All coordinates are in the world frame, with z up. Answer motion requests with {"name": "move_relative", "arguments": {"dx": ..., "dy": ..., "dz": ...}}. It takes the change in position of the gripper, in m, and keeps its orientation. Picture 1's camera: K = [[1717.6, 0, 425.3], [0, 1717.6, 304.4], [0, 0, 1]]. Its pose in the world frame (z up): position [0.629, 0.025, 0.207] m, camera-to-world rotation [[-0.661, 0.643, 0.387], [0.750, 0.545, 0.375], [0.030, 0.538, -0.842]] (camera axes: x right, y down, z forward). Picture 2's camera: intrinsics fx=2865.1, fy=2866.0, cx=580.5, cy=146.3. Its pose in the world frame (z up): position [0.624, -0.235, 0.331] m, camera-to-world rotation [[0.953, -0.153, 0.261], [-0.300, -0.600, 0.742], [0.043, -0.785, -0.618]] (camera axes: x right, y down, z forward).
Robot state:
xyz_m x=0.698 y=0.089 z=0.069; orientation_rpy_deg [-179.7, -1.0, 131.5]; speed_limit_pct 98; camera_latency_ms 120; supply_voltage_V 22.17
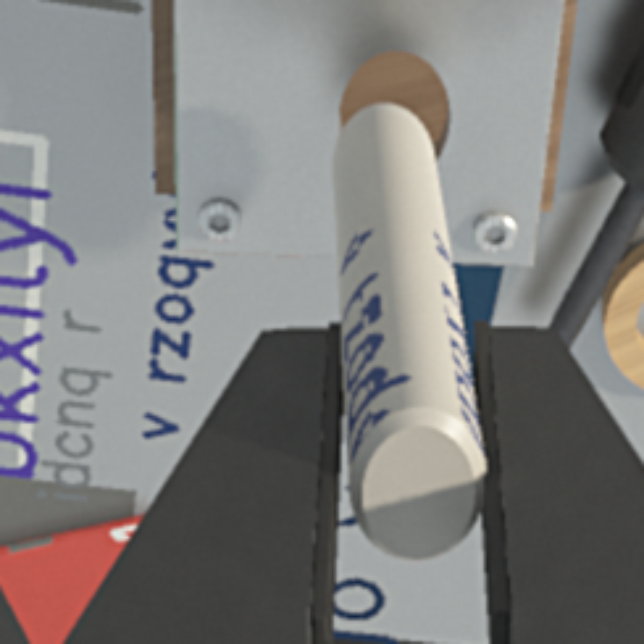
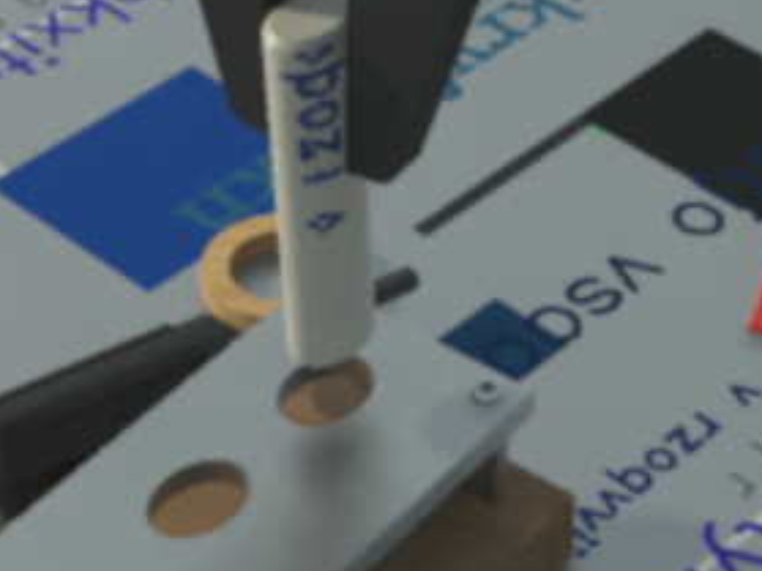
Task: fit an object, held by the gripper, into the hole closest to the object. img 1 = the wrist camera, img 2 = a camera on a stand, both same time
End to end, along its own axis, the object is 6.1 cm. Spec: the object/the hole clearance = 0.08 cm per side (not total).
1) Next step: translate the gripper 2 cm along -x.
{"name": "move_relative", "arguments": {"dx": -0.020, "dy": 0.000, "dz": 0.000}}
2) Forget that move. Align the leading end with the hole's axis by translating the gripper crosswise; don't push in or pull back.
{"name": "move_relative", "arguments": {"dx": -0.001, "dy": 0.001, "dz": 0.000}}
